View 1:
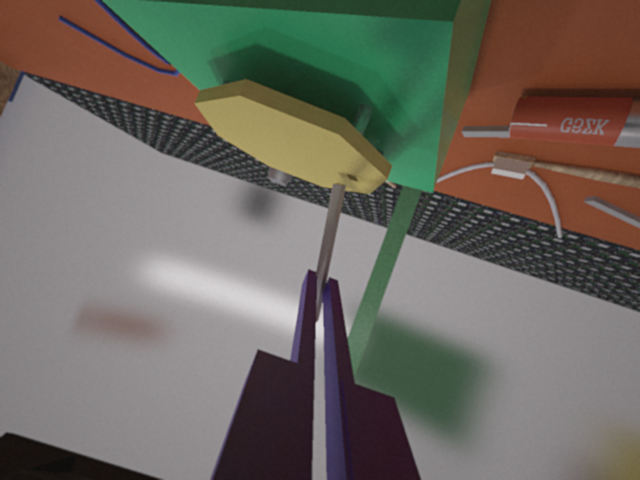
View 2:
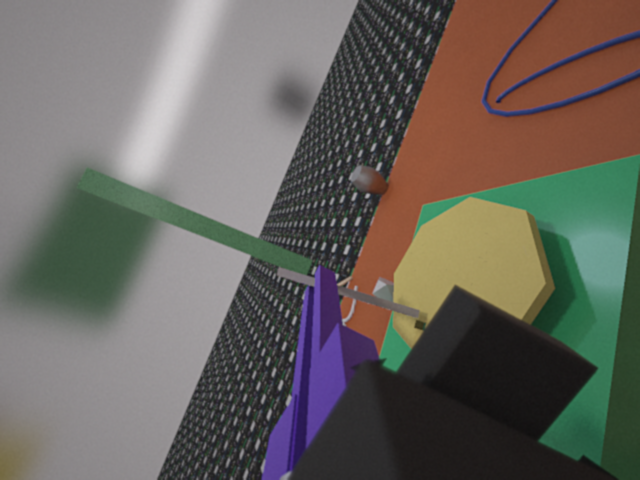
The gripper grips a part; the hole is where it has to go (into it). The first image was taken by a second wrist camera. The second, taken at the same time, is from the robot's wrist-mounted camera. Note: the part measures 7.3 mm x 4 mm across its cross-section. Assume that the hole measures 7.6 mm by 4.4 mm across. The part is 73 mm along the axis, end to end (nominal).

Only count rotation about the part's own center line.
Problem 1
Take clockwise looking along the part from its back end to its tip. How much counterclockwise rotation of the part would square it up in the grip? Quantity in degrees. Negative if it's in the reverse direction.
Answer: -22
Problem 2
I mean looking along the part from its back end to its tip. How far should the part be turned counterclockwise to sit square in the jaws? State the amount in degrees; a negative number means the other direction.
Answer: -22
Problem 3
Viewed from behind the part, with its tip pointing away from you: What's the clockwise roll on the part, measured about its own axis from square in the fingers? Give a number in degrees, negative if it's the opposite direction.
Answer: -22
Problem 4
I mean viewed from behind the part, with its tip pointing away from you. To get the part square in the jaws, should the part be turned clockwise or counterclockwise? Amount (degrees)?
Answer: Clockwise, 22 degrees
